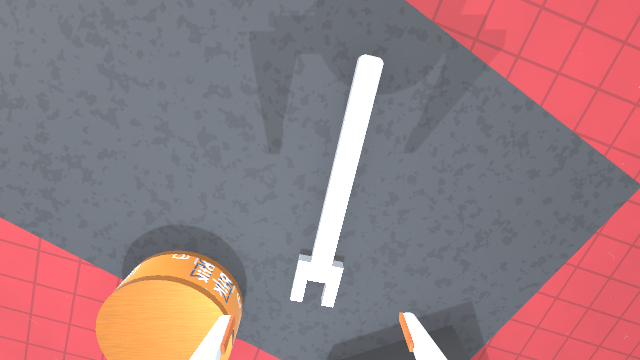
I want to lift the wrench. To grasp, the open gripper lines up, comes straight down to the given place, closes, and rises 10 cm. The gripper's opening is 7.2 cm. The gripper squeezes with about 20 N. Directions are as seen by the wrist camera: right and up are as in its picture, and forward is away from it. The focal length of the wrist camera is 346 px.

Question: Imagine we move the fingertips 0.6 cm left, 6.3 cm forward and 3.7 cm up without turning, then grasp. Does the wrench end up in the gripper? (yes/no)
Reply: no

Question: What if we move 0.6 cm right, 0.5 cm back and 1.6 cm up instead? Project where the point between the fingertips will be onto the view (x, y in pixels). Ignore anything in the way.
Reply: (330, 284)

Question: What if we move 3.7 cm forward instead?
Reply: (317, 290)
